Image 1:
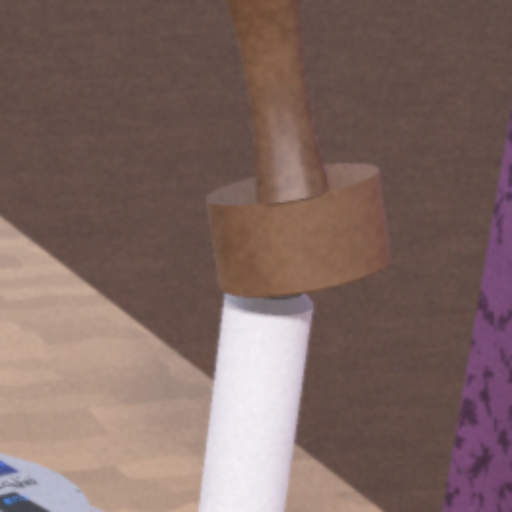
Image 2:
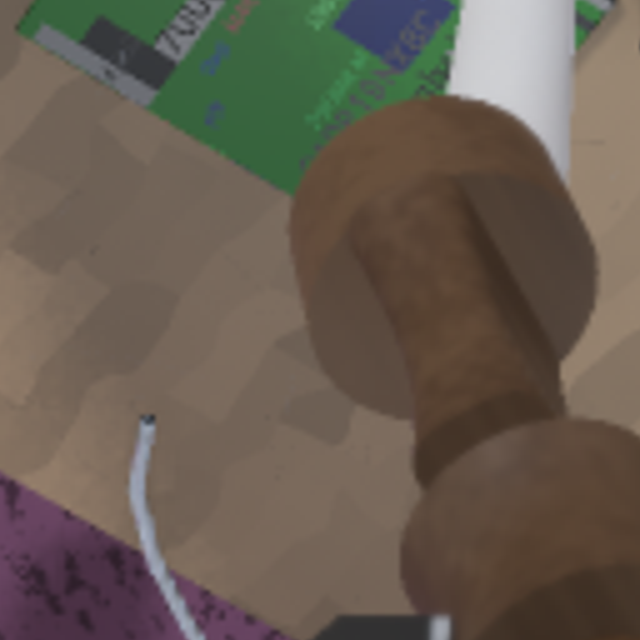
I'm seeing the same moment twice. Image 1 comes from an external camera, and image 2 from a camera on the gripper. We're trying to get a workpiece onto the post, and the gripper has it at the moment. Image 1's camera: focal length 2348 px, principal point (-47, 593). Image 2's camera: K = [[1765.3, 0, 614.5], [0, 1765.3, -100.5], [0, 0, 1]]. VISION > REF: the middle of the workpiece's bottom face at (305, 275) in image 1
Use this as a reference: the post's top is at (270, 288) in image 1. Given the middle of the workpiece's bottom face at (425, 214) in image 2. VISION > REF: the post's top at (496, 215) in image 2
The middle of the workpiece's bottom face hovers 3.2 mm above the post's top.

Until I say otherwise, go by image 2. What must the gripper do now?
Swing the workpiece's back end 16 deg to the left and 3 deg away from the viewer, pivoting on its leading end. Shift the workpiece 4.9 mm to the right and 1.6 mm away from the viewer. Then guide it straight on.
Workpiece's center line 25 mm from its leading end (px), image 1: (271, 47)
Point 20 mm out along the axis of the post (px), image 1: (293, 113)
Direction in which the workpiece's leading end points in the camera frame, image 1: [0.19, 0.93, 0.31]
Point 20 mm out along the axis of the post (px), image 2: (476, 403)
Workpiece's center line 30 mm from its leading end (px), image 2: (533, 514)
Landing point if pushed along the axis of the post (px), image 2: (430, 188)
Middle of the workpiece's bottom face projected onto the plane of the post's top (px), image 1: (301, 303)
